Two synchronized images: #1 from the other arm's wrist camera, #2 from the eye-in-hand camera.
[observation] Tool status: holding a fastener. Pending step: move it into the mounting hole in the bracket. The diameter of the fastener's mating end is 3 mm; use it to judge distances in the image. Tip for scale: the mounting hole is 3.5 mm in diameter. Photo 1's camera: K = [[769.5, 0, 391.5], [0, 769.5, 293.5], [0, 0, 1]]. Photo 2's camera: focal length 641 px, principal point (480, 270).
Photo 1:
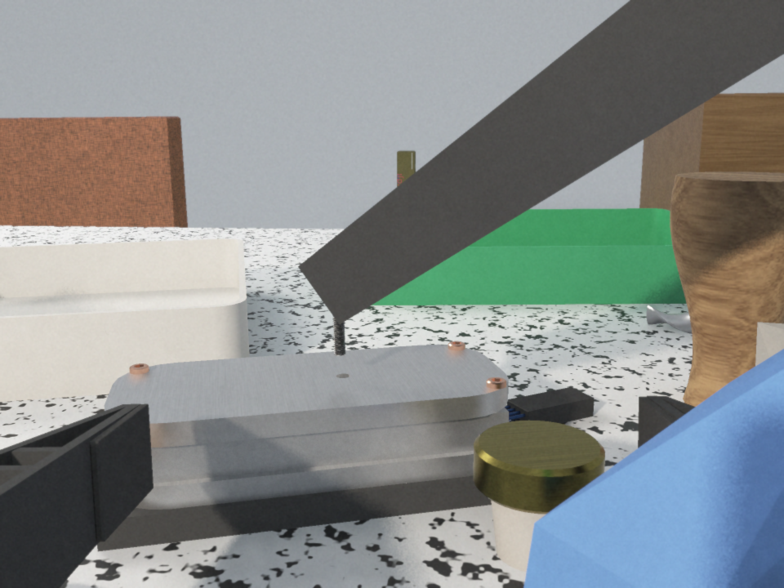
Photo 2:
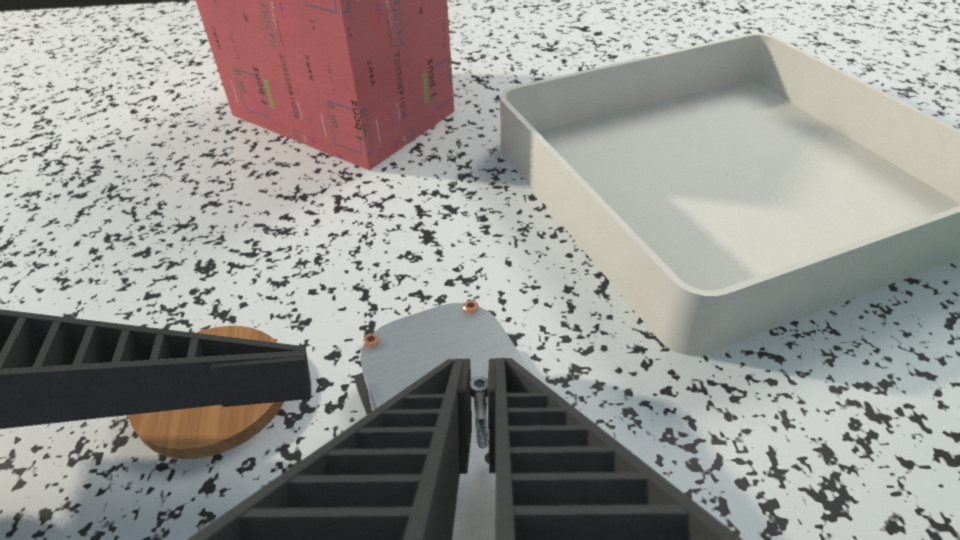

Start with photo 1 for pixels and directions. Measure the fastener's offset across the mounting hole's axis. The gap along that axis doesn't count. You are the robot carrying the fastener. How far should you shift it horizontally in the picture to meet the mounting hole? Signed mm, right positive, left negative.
+1 mm
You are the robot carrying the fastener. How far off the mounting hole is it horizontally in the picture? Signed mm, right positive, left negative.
-1 mm
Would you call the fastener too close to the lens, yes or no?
Yes
